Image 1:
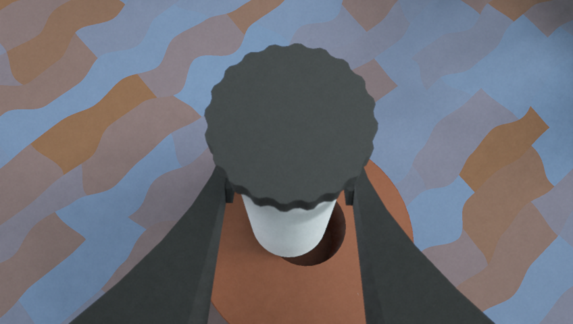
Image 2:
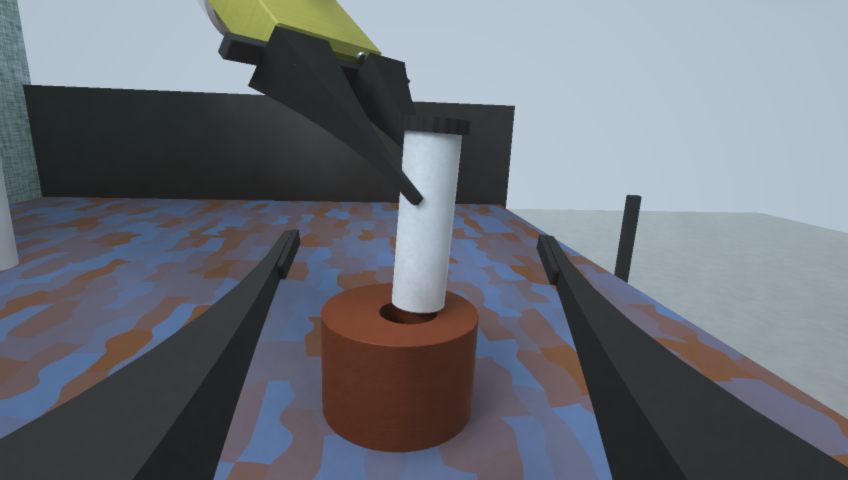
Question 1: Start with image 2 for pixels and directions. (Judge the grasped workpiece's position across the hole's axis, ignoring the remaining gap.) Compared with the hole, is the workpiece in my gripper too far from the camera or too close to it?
It's too far from the camera.
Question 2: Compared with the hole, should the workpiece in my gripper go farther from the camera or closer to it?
It should go closer to the camera.
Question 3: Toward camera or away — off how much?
4.3 mm away from the camera.
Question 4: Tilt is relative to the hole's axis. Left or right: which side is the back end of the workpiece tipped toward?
Right
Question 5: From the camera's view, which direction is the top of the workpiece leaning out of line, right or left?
Right
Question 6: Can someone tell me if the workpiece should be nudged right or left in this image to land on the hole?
It should be nudged left.
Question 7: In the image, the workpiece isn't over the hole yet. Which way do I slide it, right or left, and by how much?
Left, 4.5 mm
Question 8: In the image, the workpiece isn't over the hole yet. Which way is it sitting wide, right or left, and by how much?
Right, 4.5 mm
